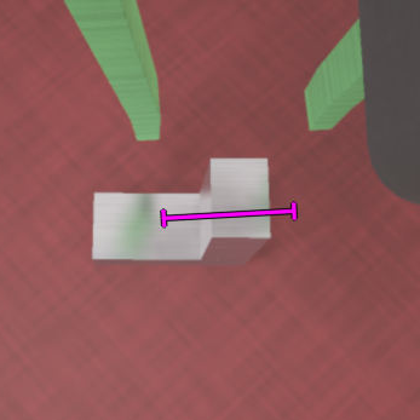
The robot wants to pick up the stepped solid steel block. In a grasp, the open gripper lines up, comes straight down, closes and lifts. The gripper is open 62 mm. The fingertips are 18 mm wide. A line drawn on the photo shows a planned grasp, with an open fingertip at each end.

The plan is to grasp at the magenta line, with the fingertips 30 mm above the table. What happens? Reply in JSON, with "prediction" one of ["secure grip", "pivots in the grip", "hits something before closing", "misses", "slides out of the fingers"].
{"prediction": "secure grip"}
